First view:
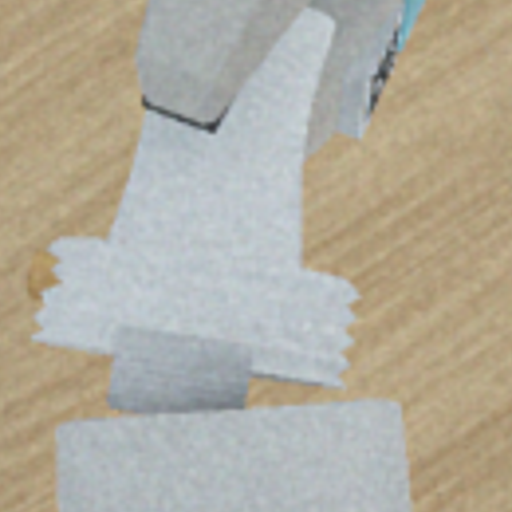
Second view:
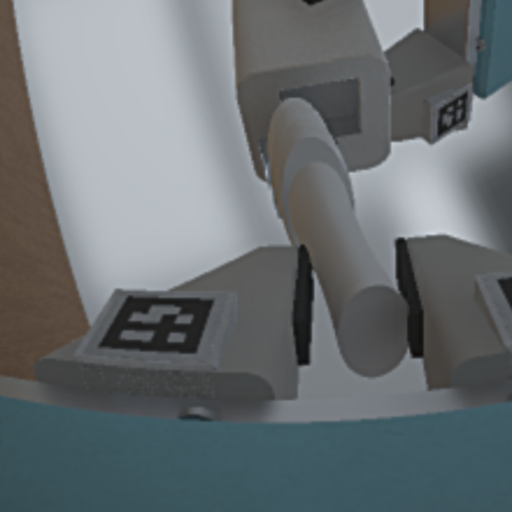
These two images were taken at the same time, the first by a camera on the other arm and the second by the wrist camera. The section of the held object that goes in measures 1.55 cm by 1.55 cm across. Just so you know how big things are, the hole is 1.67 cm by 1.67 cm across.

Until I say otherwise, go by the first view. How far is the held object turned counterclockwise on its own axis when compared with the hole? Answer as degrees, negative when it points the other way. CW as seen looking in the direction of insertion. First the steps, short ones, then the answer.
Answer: Across its leading end, its midline runs from (117, 410) to (238, 429)
Matched to the hole, that would run from (117, 410) to (238, 429)
So it's rolled about 0°
=> 0
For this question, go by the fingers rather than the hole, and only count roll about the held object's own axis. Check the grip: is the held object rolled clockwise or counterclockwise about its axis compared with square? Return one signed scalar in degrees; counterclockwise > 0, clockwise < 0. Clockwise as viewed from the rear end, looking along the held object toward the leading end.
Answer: 3
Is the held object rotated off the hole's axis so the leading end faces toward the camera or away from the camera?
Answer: Away
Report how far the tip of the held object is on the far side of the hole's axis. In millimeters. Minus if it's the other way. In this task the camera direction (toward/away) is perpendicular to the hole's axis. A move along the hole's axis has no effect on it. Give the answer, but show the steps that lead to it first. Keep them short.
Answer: The first view: leading end at (177, 420), hole at (260, 429)
The second view: leading end at (297, 157), hole at (322, 114)
Let g be the gap along the axis, d the offset away from the first view's camera, and s the offset to the right in the first view
s ≈ -9.5 mm
In the first view it looks 1.8 mm out along the axis: 0.99 g - 0.14 d - 0.01 s = 1.8
In the second view it looks -7.5 mm across the axis (right is positive): -1.0 d + 0.06 s = -7.5
Solving: g = 2.7 mm, d = 6.9 mm
=> 6.9
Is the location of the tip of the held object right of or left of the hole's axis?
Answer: Left
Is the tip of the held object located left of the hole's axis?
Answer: Yes
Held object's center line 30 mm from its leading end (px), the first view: (216, 179)
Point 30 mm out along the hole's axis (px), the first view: (242, 182)
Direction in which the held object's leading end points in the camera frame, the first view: [-0.16, 0.96, -0.24]
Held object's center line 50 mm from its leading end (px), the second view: (370, 323)
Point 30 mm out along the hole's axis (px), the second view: (347, 225)
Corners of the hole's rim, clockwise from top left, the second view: (278, 92), (358, 78), (361, 134), (288, 146)
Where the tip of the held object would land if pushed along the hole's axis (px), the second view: (295, 149)
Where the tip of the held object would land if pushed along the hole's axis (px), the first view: (178, 442)
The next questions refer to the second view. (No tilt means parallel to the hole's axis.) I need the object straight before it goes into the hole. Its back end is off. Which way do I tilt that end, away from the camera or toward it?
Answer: Away from the camera.
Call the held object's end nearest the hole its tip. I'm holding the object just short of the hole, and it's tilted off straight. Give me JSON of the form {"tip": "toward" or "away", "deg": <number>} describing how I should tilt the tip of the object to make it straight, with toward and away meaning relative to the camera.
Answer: {"tip": "toward", "deg": 12}
